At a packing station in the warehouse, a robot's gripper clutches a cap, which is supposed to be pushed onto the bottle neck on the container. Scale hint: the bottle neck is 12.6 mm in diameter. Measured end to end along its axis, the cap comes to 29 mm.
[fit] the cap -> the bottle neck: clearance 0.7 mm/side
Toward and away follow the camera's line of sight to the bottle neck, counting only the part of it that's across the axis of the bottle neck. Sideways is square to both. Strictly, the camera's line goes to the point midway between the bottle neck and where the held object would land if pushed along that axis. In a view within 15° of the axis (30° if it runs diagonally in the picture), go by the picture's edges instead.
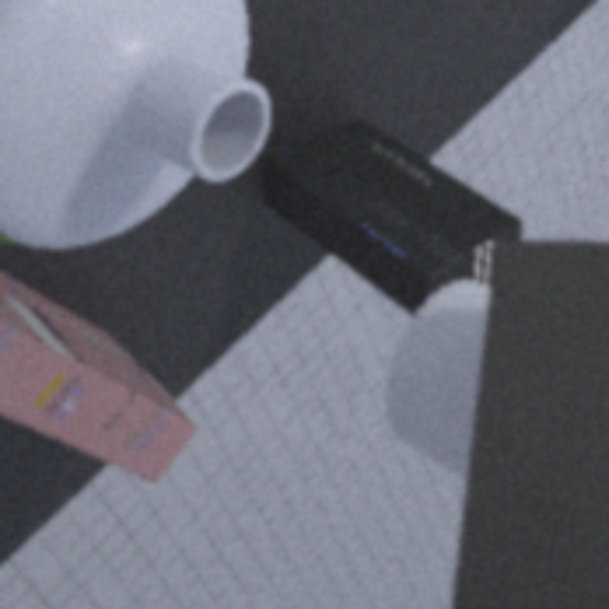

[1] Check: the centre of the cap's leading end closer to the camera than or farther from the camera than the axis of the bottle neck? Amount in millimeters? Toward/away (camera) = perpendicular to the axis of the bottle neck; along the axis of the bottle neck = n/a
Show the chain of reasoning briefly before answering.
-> Leading end at [440, 359], bottle neck at [233, 131]
Gap along the axis ≈ 33.2 mm
Pushed straight on, it lands at [236, 256]
Its miss has a component of 62.2 px farther from the camera
Scale that way ≈ 5.11 px/mm
Offset = 62.2 / 5.11 = 12.2 mm
Final answer: Farther, 12.2 mm
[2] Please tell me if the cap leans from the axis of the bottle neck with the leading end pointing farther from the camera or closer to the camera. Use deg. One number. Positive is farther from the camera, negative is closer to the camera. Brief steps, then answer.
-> If it were straight, the cap would be seen about 62° from end-on
It's seen about 57° from end-on
Its rear end leans 62 - 57 = 5° closer to the camera, so its leading end points farther from the camera
Final answer: 5
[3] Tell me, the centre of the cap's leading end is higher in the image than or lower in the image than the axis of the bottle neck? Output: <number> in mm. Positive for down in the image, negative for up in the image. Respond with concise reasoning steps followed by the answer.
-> Leading end at [440, 359], bottle neck at [233, 131]
Gap along the axis ≈ 33.2 mm
Pushed straight on, it lands at [236, 256]
Its miss has a component of 112.2 px down in the image
Scale that way ≈ 8.63 px/mm
Offset = 112.2 / 8.63 = 13.0 mm
Final answer: 13.0
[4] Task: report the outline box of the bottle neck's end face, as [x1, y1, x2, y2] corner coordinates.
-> [192, 82, 271, 181]
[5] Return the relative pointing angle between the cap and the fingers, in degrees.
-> 55°
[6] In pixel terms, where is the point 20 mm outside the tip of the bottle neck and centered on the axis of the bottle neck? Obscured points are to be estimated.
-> [354, 183]
